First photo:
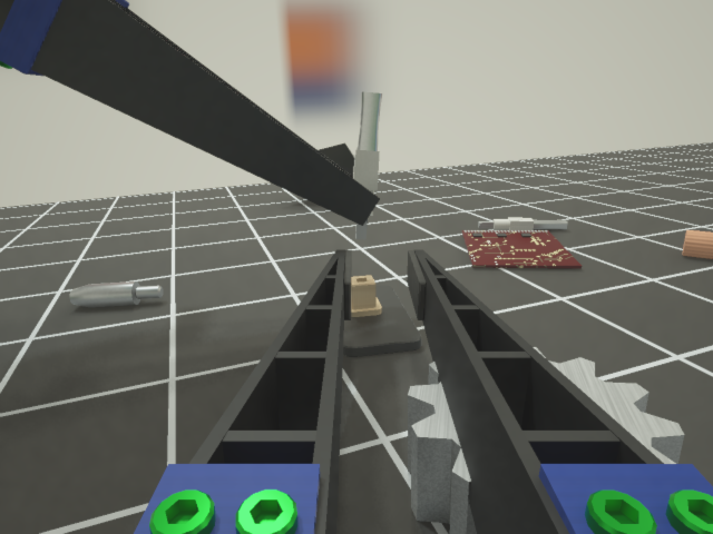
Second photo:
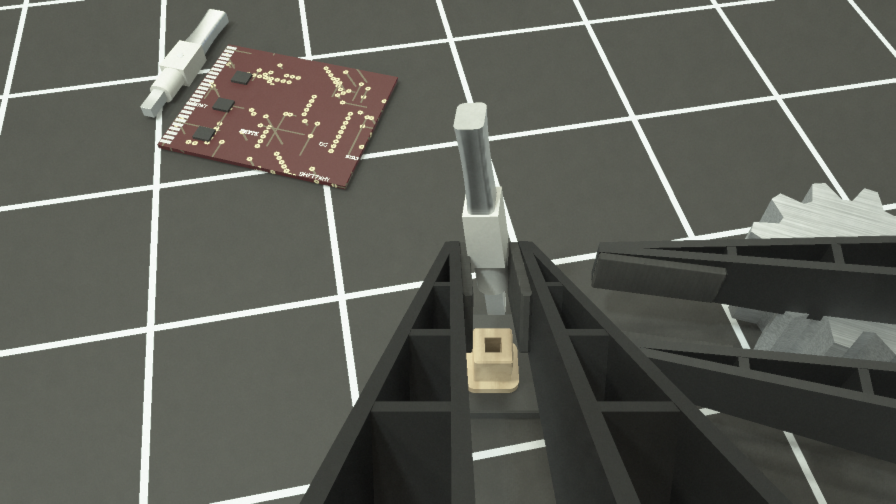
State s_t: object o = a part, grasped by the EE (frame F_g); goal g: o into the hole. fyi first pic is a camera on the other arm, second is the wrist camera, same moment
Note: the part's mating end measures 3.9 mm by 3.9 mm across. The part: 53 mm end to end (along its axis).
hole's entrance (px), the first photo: (361, 279)
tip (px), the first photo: (360, 239)
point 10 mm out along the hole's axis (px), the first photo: (361, 255)
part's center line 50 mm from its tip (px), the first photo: (371, 101)
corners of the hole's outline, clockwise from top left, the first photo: (355, 278), (366, 277), (368, 281), (357, 282)
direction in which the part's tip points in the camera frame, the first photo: [-0.07, 0.98, 0.17]
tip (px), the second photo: (497, 308)
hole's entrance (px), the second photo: (493, 344)
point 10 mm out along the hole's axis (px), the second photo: (495, 323)
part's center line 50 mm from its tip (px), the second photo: (471, 128)
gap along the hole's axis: 17 mm
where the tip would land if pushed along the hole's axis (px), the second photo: (493, 344)
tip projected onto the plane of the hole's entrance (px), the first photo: (361, 280)

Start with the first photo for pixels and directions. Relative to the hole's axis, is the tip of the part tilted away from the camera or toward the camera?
toward

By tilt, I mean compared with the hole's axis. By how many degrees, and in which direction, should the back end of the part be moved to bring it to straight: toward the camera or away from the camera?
9°, toward the camera

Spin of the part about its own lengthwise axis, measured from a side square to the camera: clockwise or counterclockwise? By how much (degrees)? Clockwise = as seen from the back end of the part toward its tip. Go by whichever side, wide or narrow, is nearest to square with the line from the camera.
Unclear from this view: somewhere between 34 deg clockwise and 17 deg counterclockwise. I'd look again from closer, or from another side.

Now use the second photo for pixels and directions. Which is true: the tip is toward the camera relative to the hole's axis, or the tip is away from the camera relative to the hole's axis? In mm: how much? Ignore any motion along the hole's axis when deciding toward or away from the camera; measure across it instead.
0 mm

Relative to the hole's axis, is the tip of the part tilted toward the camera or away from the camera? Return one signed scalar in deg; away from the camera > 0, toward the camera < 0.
-7

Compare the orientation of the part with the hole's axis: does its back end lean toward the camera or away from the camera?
away
